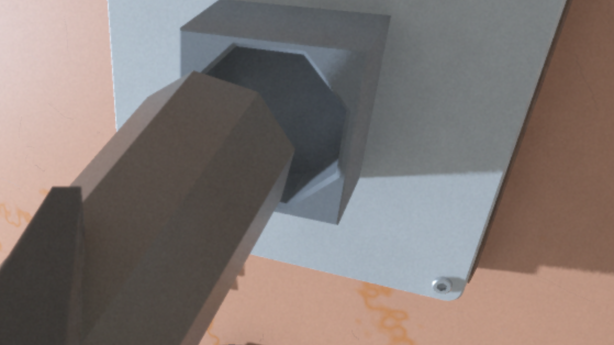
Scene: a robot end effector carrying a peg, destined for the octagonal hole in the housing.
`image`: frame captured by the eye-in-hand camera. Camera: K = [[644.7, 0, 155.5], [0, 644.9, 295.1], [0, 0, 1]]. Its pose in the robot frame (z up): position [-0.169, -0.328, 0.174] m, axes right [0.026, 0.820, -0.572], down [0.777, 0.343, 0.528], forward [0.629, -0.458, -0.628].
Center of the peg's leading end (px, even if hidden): [217, 145]
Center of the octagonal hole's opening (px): [261, 131]
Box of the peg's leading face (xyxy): [153, 76, 288, 204]
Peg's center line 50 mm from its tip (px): [93, 319]
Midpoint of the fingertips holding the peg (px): [79, 322]
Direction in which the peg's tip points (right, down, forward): [0.45, -0.70, 0.56]
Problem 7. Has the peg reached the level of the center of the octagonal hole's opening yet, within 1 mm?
No
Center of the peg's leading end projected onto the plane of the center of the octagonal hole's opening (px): [236, 122]
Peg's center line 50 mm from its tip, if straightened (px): [98, 282]
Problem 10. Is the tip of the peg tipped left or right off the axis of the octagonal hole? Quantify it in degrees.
Right, 2°
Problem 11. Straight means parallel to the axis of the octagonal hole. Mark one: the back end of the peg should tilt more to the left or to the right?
right
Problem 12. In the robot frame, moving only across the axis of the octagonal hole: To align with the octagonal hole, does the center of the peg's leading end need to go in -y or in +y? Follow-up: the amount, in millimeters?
+y, 6 mm
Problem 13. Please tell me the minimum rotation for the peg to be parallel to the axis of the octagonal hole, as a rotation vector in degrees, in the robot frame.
[-3, -10, 2]
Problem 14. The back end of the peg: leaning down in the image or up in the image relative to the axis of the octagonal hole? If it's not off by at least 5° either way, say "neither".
Down
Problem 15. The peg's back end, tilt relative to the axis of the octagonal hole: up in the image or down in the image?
Down
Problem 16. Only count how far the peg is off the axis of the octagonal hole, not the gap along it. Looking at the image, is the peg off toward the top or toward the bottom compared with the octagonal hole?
It's off toward the top of the image.
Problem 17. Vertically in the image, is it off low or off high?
High
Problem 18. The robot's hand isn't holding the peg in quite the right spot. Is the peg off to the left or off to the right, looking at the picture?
It's off to the left.
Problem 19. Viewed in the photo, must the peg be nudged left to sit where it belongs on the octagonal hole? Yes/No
No
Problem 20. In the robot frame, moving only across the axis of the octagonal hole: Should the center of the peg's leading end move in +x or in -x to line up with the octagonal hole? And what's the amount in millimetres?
+x, 1 mm
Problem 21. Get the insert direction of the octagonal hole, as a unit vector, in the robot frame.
[0.00, -0.17, -0.99]
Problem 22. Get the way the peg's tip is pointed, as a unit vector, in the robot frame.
[-0.18, -0.12, -0.98]
